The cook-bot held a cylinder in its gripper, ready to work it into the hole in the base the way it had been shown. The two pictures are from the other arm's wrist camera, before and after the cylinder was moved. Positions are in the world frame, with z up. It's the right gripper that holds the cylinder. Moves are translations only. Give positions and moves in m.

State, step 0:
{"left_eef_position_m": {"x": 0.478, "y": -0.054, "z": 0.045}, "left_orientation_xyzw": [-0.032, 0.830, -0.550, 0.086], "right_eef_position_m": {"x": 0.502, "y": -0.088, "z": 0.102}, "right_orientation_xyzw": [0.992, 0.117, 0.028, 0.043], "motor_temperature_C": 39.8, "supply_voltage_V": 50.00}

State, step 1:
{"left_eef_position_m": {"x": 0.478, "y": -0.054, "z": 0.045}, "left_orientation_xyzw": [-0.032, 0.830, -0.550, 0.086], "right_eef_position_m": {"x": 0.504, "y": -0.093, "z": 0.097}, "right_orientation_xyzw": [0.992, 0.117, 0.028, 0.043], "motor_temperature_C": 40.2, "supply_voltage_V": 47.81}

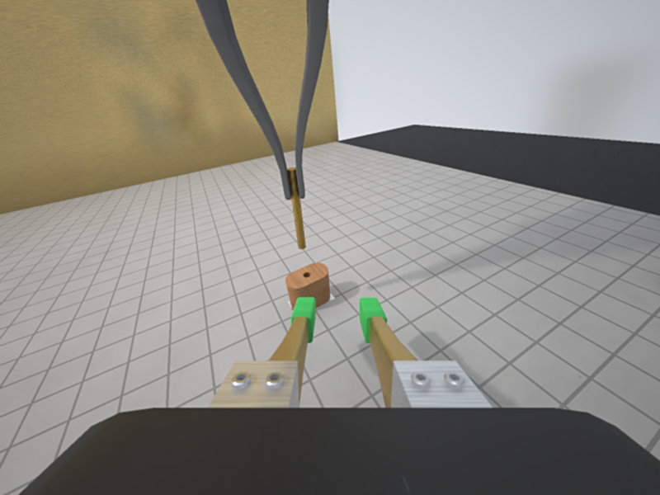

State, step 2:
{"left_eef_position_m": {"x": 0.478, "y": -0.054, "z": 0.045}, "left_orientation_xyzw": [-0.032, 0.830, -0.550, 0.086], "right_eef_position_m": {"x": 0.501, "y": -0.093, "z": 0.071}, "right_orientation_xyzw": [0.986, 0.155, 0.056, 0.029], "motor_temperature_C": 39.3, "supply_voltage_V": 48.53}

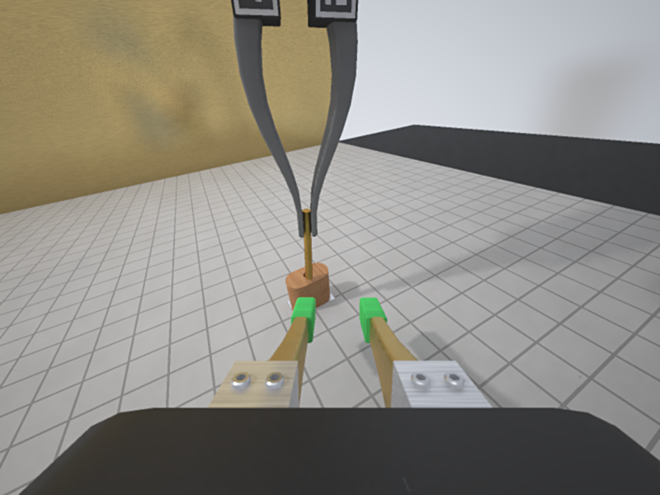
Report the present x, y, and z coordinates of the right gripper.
{"x": 0.501, "y": -0.093, "z": 0.071}
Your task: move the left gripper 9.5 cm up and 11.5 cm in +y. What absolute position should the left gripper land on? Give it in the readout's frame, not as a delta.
{"x": 0.478, "y": 0.061, "z": 0.140}
